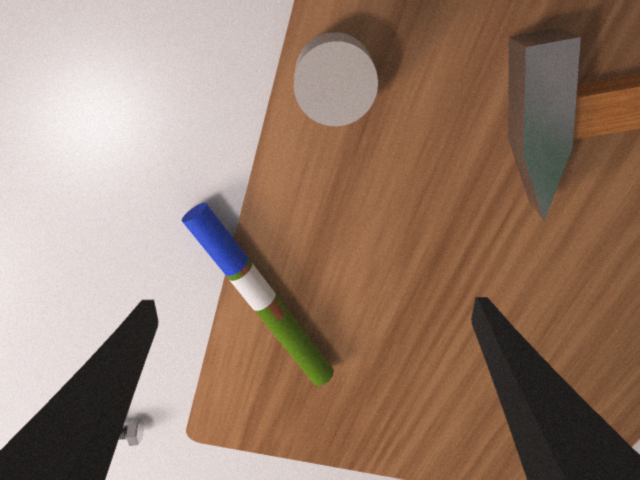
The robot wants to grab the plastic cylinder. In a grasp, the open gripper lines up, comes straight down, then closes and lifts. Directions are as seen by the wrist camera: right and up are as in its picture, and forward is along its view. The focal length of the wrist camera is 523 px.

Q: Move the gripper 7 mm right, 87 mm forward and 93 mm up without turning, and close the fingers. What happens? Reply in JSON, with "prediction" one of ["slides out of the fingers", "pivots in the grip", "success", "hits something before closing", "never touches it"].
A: {"prediction": "success"}
